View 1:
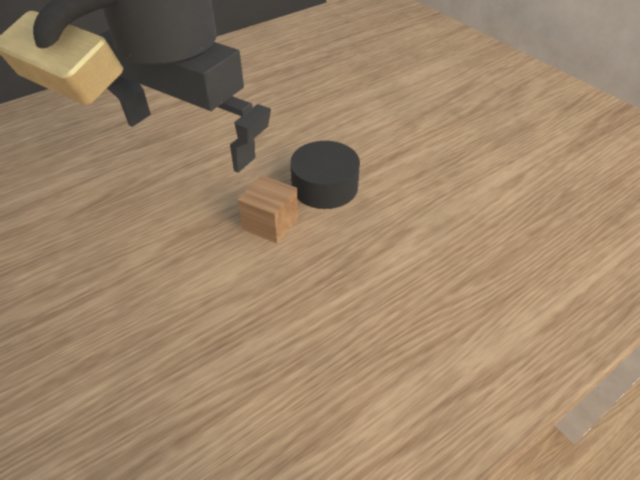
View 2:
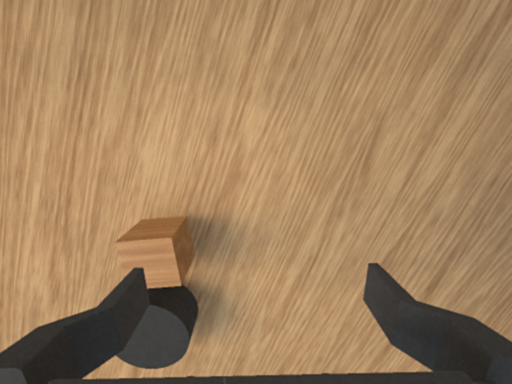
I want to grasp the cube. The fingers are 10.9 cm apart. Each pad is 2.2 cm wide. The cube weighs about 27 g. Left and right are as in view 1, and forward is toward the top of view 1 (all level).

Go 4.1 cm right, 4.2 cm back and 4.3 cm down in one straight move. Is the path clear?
Yes
